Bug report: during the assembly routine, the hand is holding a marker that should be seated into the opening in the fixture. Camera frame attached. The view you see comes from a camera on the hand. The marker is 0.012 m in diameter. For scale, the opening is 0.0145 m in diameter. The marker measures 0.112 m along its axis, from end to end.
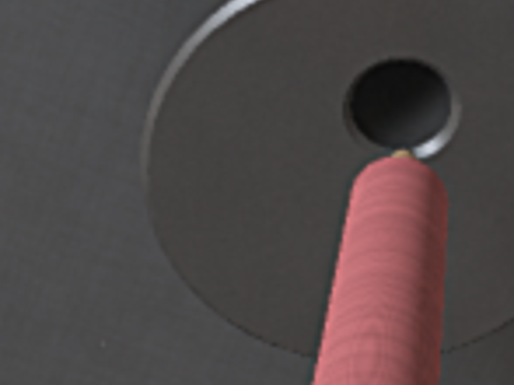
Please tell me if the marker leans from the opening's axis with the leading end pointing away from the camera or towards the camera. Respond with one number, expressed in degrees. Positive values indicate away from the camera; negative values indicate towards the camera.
9
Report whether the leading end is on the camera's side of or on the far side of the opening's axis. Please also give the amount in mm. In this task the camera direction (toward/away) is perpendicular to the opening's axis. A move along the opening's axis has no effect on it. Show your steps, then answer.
Leading end at (406, 150), opening at (401, 109)
Gap along the axis ≈ 10.7 mm
Pushed straight in, it lands at (399, 108)
Its miss has a component of 1.4 px towards the camera
Scale that way ≈ 6.22 px/mm
Offset = 1.4 / 6.22 = 0.2 mm
Answer: camera's side, 0.2 mm
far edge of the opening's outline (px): (408, 153)
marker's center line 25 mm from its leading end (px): (394, 244)
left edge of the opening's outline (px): (351, 117)
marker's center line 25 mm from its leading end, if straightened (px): (424, 270)
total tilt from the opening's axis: 11°
